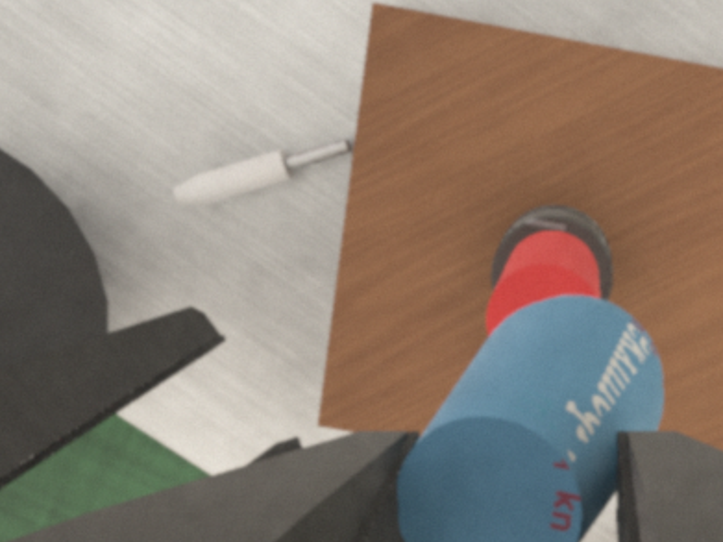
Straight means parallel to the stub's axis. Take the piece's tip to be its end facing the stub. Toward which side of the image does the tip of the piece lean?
Right
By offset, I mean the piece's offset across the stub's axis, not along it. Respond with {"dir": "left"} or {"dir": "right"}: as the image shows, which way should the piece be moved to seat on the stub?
{"dir": "left"}
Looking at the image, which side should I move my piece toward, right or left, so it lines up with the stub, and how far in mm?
Left, 6.3 mm
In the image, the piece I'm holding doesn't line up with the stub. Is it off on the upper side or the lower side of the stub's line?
lower
